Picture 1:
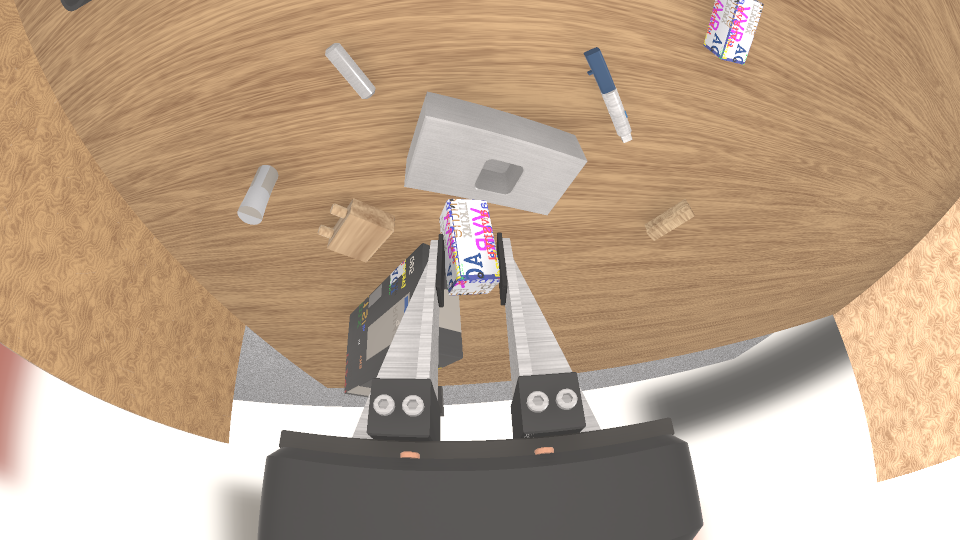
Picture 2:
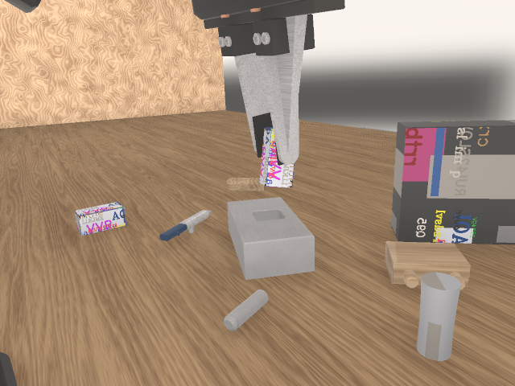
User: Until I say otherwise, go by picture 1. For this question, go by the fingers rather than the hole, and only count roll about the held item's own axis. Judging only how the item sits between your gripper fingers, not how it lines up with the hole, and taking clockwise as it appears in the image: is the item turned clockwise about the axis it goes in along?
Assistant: Yes
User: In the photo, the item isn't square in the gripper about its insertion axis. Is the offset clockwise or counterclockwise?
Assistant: Clockwise
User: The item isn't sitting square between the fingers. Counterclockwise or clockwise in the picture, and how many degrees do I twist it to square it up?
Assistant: Counterclockwise, 18°
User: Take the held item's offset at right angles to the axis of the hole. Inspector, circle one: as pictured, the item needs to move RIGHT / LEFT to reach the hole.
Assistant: Right
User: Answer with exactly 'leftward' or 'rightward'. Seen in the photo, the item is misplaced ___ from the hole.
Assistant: leftward
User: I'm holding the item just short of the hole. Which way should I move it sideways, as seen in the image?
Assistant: Right.
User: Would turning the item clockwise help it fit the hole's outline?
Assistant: Yes.
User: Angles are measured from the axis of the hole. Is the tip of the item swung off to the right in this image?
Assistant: No.
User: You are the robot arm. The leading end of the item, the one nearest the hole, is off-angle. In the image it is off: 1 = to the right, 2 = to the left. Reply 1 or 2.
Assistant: 2
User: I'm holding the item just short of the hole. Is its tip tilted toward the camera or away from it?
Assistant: Toward the camera.
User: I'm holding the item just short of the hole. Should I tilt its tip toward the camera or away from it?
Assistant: Away from the camera.
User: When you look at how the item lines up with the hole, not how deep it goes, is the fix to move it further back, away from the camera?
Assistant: Yes
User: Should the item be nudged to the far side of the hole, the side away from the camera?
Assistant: Yes
